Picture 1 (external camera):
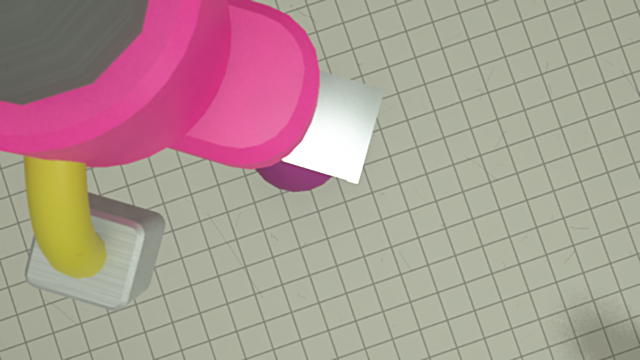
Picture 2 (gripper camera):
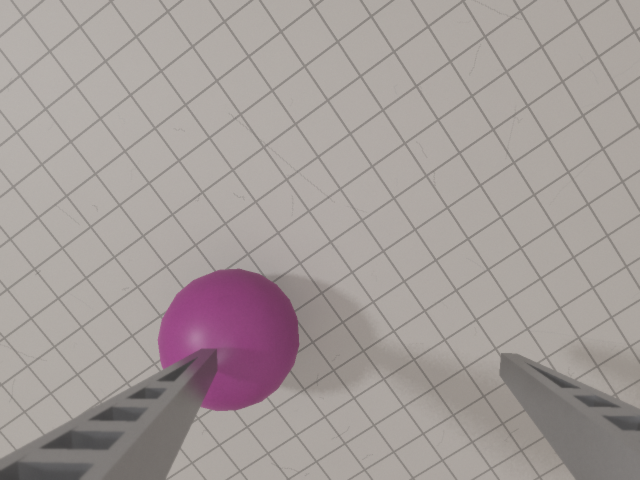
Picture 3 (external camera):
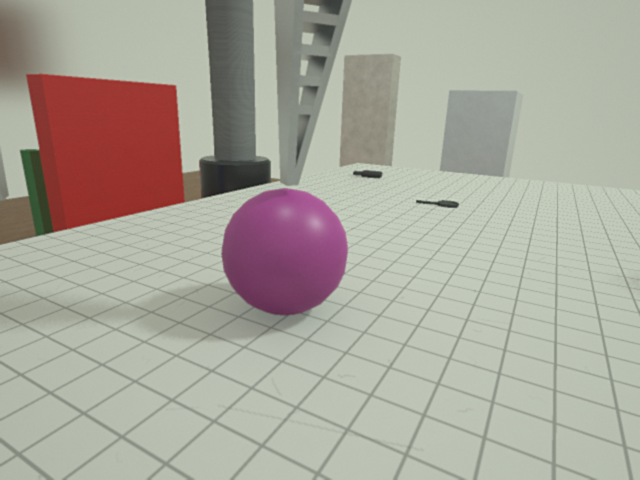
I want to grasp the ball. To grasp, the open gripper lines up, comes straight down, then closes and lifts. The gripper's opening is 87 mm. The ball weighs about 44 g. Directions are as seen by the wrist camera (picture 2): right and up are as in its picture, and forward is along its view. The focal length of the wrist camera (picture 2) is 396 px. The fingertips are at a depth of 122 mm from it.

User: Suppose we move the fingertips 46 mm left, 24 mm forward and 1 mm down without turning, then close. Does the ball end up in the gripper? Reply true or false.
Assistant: true

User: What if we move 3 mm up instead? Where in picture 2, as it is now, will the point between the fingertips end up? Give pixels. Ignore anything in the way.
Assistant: (357, 353)

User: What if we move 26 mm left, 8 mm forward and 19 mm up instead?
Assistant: (275, 294)

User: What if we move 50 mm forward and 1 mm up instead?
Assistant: (346, 324)

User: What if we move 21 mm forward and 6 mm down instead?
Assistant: (352, 360)

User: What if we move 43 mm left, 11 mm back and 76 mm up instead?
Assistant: (207, 102)

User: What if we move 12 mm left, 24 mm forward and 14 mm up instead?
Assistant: (318, 303)

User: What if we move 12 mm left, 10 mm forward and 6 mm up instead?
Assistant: (317, 334)
